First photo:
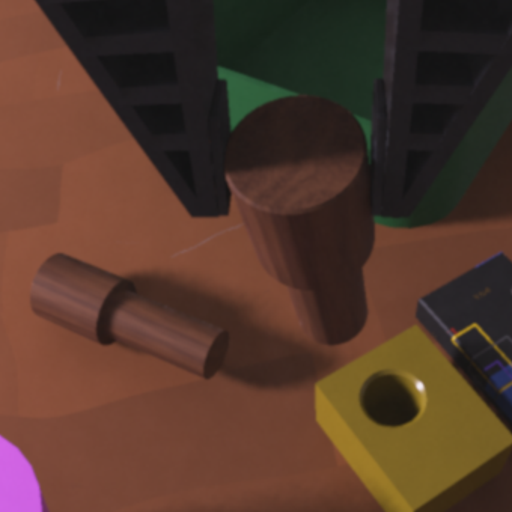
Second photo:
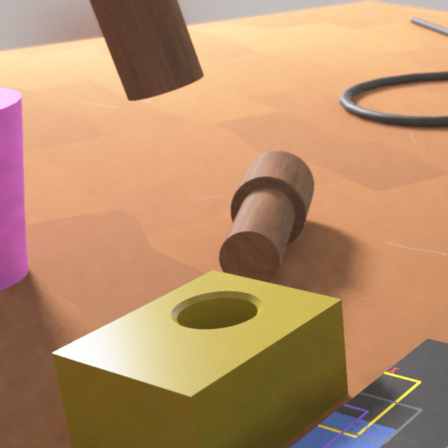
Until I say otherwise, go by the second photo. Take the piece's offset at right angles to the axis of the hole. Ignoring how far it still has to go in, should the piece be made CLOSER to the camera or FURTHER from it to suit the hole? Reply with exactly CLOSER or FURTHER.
CLOSER

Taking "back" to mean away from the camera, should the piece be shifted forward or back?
forward

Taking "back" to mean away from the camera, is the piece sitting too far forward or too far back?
too far back

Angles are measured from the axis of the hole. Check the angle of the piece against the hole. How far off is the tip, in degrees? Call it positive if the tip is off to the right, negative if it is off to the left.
+13°

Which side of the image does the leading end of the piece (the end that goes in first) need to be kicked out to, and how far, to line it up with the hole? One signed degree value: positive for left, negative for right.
13°

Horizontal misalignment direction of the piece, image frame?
left

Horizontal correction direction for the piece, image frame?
right

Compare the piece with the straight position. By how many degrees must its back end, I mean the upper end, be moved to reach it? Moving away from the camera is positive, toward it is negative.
-4°

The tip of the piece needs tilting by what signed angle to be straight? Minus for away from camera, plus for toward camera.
-4°
